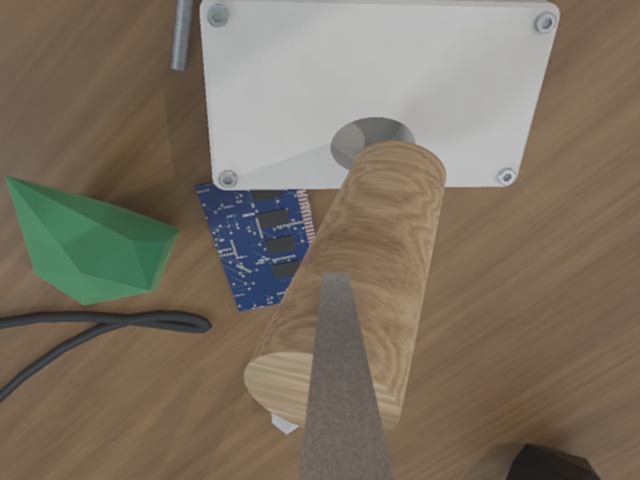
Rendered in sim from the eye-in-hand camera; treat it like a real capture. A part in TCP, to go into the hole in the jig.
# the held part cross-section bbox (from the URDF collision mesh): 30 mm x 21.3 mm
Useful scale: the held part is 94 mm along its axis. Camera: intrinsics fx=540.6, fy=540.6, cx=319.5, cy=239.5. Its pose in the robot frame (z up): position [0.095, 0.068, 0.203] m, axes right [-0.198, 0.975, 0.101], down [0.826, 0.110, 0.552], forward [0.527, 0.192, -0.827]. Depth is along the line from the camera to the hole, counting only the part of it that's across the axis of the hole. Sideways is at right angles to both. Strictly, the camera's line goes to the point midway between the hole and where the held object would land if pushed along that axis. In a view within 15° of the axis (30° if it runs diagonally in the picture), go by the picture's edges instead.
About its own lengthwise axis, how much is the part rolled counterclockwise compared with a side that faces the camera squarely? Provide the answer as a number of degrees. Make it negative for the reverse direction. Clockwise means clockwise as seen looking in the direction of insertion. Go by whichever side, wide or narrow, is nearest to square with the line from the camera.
11
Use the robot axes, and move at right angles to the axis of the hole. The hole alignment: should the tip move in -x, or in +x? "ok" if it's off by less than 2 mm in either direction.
ok
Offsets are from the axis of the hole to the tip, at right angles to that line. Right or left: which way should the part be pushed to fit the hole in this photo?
It should be pushed to the left.
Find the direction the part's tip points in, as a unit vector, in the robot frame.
[-0.08, 0.36, -0.93]
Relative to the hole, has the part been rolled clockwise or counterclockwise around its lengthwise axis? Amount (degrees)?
0°
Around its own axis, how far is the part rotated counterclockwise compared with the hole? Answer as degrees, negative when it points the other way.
0
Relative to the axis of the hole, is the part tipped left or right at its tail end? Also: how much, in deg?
left, 20°
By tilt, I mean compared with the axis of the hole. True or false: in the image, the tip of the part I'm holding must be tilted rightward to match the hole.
False
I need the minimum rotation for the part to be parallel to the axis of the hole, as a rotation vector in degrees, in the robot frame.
[-21, -5, 0]
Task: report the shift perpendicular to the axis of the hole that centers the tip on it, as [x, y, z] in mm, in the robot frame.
[0.7, -5.0, 0.0]
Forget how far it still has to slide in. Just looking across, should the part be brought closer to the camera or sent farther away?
closer
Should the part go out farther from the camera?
No
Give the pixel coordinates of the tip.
(399, 171)
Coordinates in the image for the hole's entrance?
(373, 146)
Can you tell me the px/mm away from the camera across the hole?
2.6
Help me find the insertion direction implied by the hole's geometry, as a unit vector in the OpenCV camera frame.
[-0.10, -0.55, 0.83]
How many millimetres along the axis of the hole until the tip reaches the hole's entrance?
20 mm
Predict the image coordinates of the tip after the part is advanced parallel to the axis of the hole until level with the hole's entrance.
(387, 146)
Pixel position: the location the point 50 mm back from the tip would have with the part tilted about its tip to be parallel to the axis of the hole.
(444, 262)
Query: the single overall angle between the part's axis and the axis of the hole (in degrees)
22°
